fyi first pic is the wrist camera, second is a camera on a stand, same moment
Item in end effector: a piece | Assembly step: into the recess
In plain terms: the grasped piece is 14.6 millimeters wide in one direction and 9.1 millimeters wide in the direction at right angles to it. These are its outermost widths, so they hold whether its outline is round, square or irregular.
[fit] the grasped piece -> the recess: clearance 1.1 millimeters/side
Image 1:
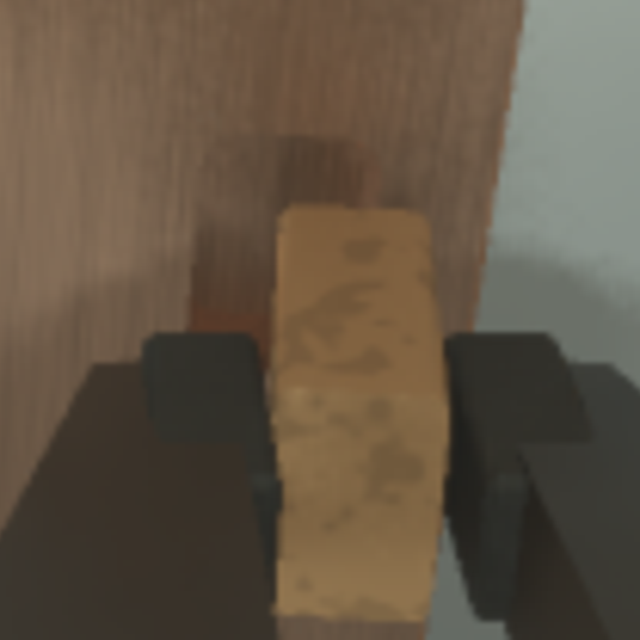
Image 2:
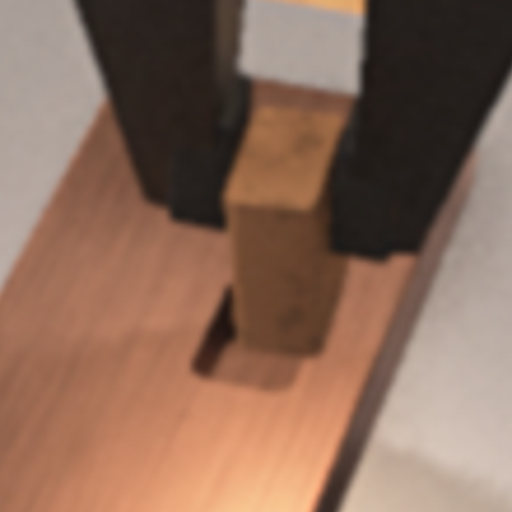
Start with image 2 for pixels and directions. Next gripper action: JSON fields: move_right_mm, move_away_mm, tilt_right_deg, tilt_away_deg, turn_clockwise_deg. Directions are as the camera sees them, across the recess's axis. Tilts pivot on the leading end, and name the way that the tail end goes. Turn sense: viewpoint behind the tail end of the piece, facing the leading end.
{"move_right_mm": -3.6, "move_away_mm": 1.8, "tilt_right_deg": 4, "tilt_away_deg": 3, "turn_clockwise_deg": 3}

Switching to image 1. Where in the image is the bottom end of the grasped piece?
[348, 312]

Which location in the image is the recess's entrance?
[281, 257]

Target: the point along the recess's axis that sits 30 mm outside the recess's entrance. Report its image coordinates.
[309, 510]

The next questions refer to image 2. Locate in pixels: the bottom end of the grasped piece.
[294, 306]

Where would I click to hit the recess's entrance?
[259, 335]

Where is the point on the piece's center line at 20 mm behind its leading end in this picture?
[284, 160]

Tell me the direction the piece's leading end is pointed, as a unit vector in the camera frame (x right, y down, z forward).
[0.11, 0.67, 0.73]

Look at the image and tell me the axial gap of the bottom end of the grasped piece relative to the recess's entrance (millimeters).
6 mm

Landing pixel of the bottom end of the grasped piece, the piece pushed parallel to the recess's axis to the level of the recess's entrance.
[292, 347]

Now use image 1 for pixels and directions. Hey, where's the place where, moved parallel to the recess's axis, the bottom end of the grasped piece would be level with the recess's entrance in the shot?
[341, 273]
